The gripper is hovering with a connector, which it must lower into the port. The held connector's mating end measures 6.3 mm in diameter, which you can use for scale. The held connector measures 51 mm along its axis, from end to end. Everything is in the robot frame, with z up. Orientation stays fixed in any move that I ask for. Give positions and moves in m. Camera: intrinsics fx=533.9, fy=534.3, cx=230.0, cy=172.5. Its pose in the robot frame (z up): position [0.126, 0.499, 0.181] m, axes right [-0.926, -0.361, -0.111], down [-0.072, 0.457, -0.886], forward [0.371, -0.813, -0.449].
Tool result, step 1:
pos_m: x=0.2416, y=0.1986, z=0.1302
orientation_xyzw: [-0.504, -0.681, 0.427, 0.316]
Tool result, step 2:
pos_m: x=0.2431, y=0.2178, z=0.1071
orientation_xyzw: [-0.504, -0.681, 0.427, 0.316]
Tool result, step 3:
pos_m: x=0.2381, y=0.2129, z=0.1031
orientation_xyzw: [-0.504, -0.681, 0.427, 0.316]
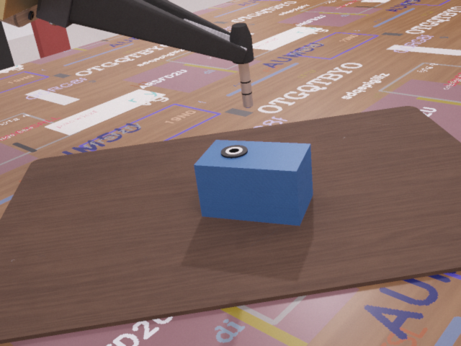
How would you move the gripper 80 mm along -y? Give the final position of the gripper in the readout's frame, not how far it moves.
x=0.2381, y=0.1329, z=0.1031
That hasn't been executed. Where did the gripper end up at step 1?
x=0.2416, y=0.1986, z=0.1302
